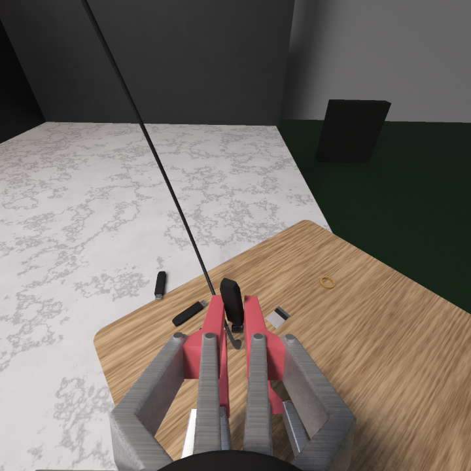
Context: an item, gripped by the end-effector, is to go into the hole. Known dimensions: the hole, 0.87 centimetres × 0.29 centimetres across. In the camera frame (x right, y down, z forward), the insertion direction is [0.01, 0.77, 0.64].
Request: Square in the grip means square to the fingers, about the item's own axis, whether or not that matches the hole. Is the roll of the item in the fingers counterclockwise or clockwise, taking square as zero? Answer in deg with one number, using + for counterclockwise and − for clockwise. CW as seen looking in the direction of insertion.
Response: -27

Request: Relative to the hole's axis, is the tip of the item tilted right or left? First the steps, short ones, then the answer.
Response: Tip at (237, 325)
30 mm back along its center line: (232, 299)
If it were straight, that would be at (237, 299)
The difference has a component of 5.2 px left
At about 1.6 px/mm, that's 5.2 / 1.6 = 3.2 mm
Its back end leans asin(3.2 / 30) = 6° that way, so its tip points right
So: right

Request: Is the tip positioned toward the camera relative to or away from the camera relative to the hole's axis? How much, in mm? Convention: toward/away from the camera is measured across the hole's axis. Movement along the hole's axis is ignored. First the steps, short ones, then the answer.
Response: Tip at (237, 325), hole at (237, 326)
Gap along the axis ≈ 1.0 mm
Pushed straight in, it lands at (237, 326)
Its miss has a component of 0.2 px away from the camera
Scale that way ≈ 1.31 px/mm
Offset = 0.2 / 1.31 = 0.2 mm
So: away, 0.2 mm

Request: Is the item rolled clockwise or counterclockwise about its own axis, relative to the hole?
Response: clockwise

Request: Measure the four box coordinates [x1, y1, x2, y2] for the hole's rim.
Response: [231, 324, 243, 328]

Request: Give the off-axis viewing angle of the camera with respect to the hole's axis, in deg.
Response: 30°

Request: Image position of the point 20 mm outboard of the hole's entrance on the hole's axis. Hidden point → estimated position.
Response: (237, 309)

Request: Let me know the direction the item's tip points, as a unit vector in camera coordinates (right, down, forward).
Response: [0.12, 0.77, 0.63]

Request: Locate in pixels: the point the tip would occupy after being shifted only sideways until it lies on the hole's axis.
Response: (237, 325)
